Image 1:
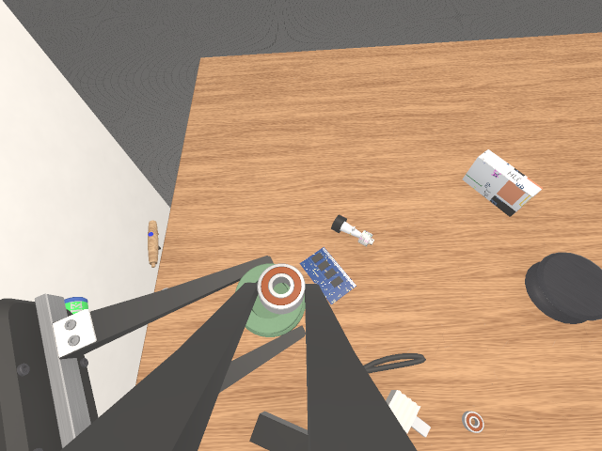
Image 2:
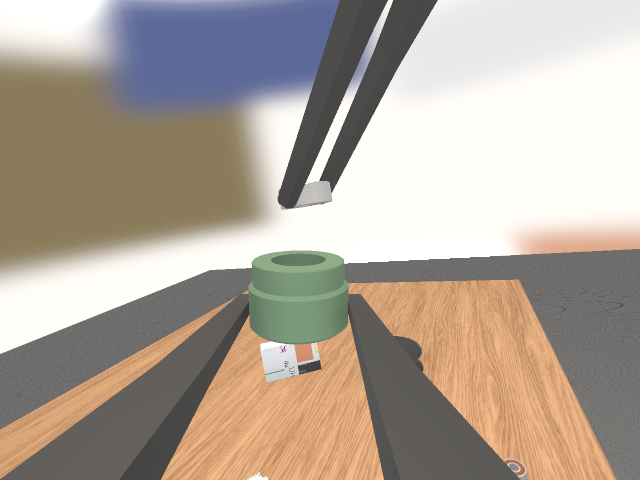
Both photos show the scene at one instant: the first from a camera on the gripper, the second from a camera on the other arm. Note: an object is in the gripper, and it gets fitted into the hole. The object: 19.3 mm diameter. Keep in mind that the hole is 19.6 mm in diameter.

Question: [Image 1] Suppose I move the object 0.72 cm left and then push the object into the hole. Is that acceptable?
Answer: Not yet. Swing the object's tail end 11 deg toward the bottom of the picture, pivoting on its leading end. Then make that move, and push it straight in.
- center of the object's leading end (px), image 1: (281, 291)
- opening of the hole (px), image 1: (268, 297)
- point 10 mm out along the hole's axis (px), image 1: (266, 294)
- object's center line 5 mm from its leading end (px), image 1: (281, 287)
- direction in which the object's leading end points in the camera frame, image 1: [-0.03, 0.51, 0.86]
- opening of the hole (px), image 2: (298, 259)
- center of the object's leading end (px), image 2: (306, 205)
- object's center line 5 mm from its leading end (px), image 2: (304, 191)
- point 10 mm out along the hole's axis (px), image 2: (298, 231)
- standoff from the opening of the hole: 1.89 cm
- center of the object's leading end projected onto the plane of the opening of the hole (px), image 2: (307, 255)
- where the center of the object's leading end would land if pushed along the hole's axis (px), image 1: (283, 296)
